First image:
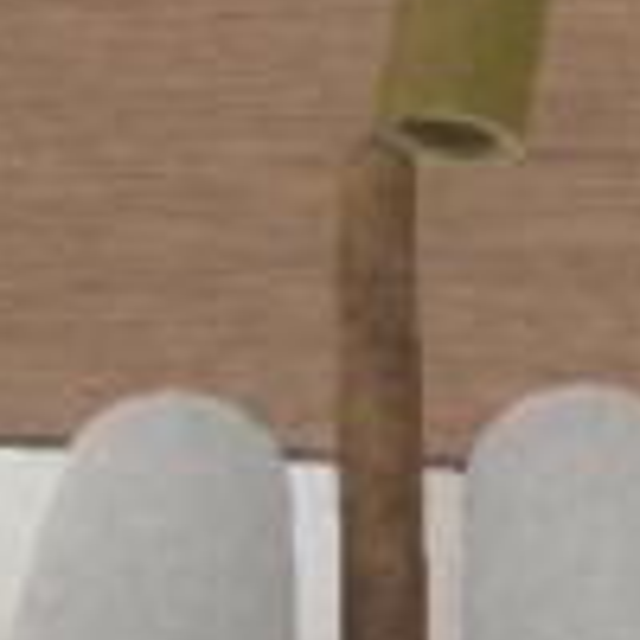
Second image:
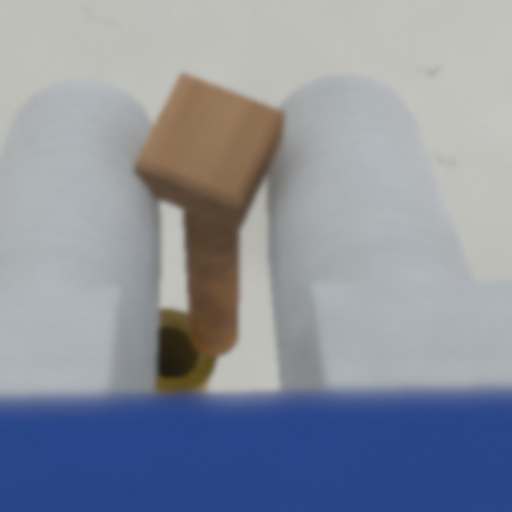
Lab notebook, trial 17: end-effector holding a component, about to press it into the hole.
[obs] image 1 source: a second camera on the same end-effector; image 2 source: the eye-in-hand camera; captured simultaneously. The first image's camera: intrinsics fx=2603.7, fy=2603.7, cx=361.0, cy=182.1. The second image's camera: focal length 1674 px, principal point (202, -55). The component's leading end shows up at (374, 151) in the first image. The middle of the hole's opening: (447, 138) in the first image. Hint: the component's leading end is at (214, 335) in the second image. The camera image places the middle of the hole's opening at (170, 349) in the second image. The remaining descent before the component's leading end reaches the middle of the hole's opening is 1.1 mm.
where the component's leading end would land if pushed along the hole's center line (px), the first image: (377, 134)
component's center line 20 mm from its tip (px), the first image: (380, 457)
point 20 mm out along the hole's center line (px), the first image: (390, 466)
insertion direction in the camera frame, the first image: [0.17, -0.94, 0.30]

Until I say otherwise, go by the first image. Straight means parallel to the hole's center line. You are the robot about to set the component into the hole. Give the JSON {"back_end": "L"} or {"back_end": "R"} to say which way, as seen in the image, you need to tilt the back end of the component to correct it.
{"back_end": "L"}

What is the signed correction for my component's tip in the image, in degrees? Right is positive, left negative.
10°

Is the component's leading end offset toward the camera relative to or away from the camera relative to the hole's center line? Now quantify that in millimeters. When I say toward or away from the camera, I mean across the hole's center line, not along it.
1.5 mm away

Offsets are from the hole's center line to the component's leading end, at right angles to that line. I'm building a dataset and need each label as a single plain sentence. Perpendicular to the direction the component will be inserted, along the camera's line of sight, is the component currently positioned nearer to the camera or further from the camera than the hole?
It is positioned further from the camera.

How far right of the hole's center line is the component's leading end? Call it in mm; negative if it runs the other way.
-4.2

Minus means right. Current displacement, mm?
4.2 mm
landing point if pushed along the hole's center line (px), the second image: (212, 341)
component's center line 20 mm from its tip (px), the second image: (212, 261)

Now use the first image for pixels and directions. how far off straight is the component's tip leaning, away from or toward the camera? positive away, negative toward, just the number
+13°

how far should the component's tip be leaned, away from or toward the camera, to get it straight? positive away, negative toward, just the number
-13°

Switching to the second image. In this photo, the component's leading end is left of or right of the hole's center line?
right

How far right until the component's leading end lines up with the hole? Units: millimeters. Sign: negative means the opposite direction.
-3.7
